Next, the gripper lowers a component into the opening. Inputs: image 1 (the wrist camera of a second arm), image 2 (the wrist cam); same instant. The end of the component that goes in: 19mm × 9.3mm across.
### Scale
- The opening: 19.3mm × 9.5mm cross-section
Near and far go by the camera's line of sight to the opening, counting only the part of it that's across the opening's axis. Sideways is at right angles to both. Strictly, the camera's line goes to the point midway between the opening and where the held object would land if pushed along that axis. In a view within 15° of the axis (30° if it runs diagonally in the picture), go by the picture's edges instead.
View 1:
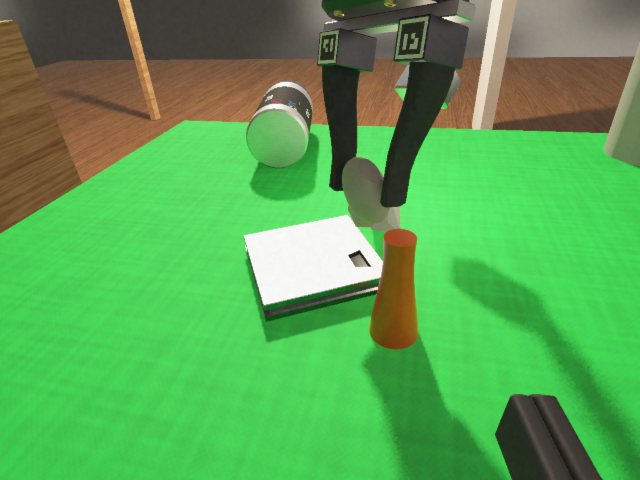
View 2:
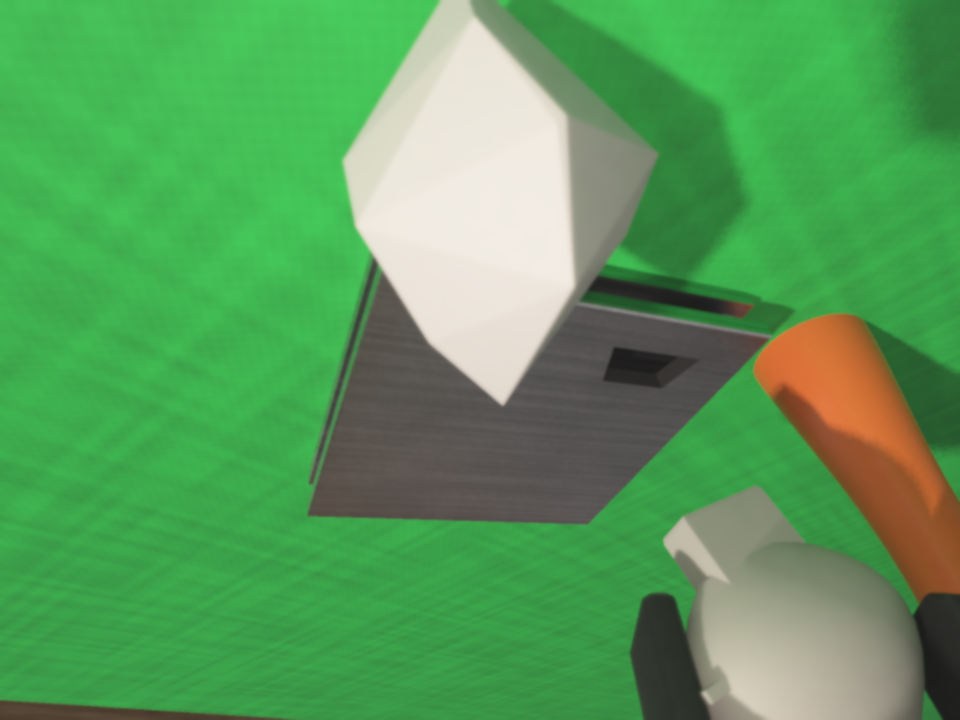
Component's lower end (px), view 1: (358, 217)
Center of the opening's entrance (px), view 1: (358, 259)
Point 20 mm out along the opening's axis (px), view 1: (358, 232)
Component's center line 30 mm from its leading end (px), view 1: (367, 178)
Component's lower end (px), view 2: (704, 513)
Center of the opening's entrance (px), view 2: (645, 369)
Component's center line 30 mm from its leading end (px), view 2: (846, 705)
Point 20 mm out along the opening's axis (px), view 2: (682, 459)
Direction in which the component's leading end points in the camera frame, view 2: [-0.46, -0.74, 0.50]
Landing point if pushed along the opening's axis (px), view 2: (645, 369)
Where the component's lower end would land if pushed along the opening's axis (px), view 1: (358, 259)

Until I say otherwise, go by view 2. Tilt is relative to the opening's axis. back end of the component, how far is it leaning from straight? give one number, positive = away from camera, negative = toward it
+13°

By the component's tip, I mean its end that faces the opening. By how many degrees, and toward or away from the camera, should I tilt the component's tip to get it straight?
13 degrees, away from the camera.

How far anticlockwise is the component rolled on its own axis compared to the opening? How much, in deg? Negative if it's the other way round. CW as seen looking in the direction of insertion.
0

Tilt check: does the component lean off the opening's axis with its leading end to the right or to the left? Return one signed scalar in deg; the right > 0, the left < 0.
-15
